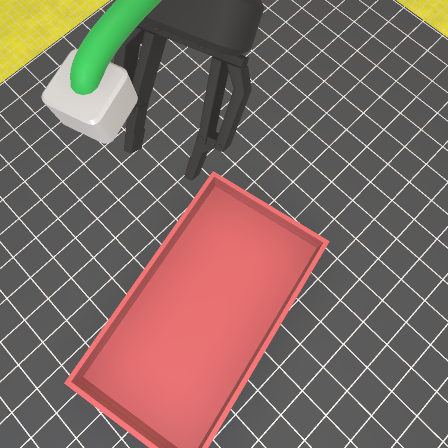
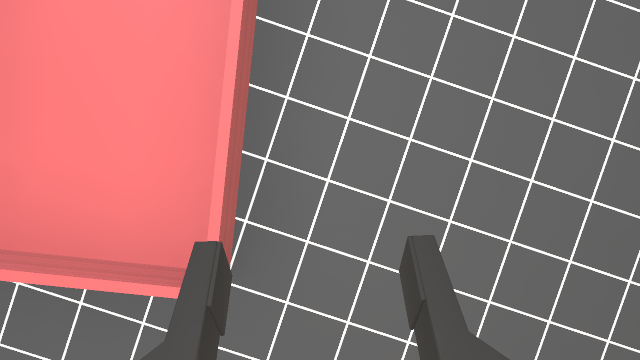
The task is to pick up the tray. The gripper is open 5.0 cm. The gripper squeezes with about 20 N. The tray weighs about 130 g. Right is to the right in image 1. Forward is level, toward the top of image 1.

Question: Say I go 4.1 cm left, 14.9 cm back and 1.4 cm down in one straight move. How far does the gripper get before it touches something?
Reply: All the way
